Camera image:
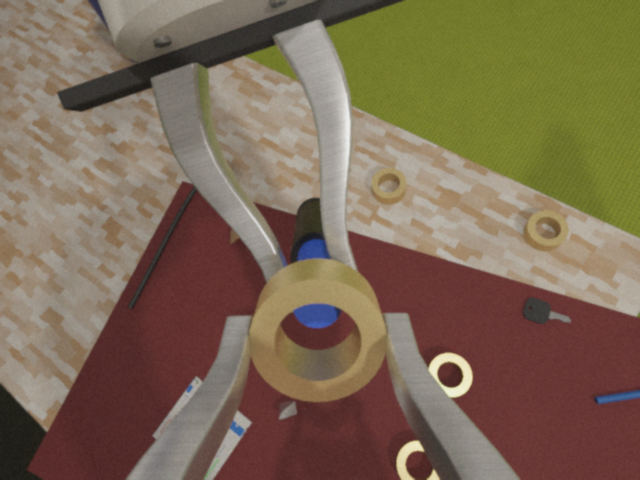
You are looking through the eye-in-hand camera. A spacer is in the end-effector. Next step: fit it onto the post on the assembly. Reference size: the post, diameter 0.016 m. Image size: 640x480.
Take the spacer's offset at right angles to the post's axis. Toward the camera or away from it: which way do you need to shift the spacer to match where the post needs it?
Toward

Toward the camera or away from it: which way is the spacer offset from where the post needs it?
Away
